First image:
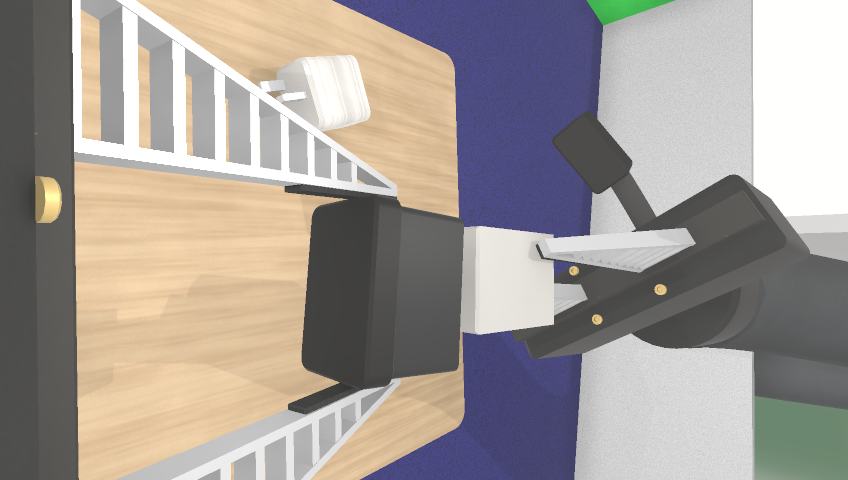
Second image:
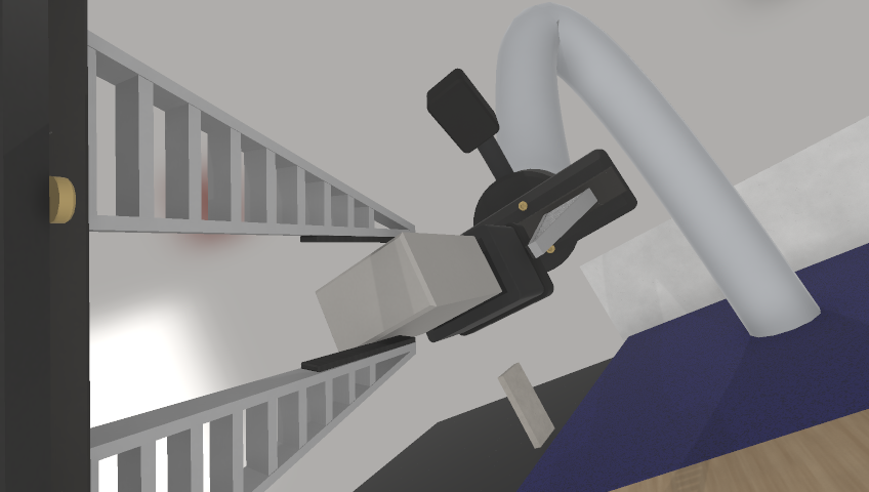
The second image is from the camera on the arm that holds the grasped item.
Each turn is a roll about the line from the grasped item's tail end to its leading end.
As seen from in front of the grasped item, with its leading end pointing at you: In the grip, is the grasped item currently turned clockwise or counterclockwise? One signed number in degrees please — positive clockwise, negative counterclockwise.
29
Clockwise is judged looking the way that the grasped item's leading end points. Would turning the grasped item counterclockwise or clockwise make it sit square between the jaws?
Clockwise
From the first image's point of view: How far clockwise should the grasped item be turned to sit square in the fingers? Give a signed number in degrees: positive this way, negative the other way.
-29
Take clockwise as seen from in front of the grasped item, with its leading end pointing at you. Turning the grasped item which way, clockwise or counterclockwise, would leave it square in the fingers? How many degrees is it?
Counterclockwise, 29°
